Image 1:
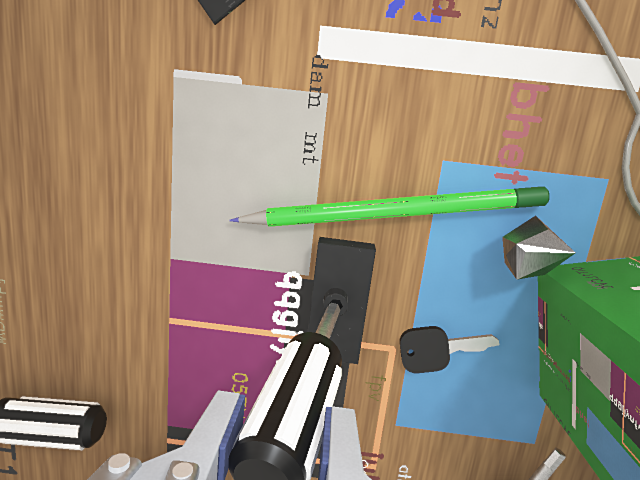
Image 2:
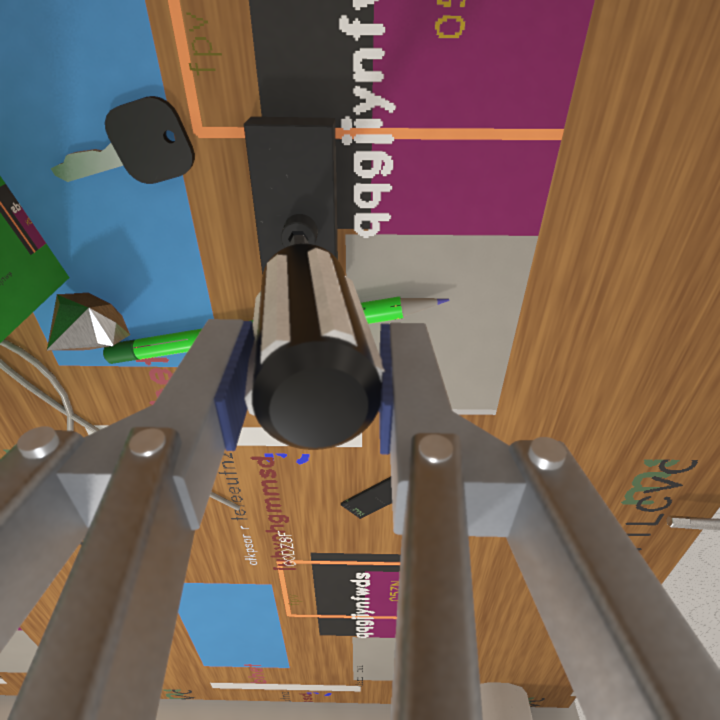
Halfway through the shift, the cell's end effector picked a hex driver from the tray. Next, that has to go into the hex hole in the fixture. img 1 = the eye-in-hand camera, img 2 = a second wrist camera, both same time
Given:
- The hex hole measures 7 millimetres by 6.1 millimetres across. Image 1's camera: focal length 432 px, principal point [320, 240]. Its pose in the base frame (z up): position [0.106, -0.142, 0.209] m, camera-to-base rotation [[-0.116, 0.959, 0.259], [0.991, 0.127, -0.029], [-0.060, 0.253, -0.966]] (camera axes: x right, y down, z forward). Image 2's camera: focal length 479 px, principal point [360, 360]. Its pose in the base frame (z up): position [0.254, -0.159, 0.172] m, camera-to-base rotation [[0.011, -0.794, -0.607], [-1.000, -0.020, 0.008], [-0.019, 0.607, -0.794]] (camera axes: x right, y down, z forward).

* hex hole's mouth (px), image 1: [335, 305]
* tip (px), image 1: [333, 308]
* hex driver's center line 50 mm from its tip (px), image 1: [305, 376]
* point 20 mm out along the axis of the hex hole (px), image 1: [334, 324]
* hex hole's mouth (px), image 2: [298, 239]
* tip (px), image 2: [299, 243]
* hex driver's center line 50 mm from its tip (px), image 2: [306, 302]
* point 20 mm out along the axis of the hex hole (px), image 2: [290, 266]
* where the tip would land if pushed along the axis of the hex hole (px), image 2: [300, 239]
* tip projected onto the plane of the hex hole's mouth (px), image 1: [334, 305]
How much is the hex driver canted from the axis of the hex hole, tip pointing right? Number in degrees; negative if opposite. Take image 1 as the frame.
9.7
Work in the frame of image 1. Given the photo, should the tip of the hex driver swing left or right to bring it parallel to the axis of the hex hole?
left
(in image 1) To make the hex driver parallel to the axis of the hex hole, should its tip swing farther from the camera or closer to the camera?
farther
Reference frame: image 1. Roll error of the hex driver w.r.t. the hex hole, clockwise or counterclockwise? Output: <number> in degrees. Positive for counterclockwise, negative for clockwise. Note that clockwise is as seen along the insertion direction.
0.0
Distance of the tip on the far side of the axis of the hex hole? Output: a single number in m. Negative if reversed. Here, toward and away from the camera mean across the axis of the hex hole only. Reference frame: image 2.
-0.0002
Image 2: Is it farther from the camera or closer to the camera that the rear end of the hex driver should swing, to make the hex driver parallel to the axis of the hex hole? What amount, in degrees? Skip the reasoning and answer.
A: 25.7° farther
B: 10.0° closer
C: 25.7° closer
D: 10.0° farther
D
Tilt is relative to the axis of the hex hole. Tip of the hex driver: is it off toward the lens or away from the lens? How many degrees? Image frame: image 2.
Away from the lens, 10.0°
